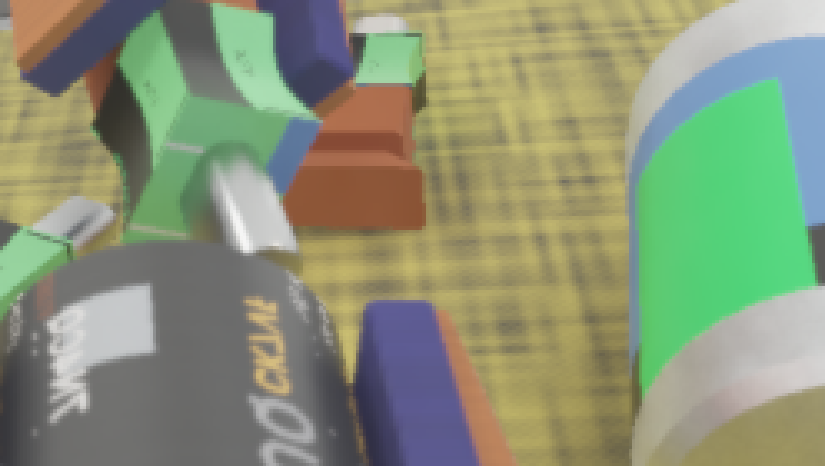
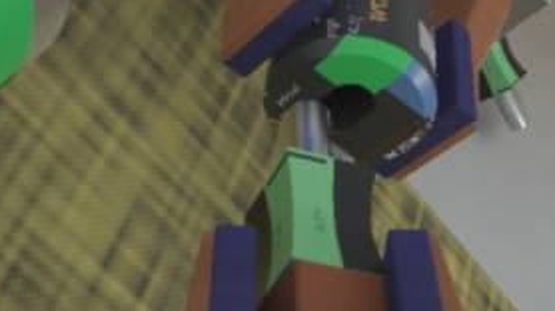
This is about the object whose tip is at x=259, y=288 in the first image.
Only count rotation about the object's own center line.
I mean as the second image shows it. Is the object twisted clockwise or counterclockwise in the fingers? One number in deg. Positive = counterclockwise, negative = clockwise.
-19
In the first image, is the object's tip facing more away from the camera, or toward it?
toward
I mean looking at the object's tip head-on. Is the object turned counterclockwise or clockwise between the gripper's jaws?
counterclockwise
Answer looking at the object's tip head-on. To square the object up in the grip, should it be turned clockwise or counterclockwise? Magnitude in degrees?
19 deg clockwise
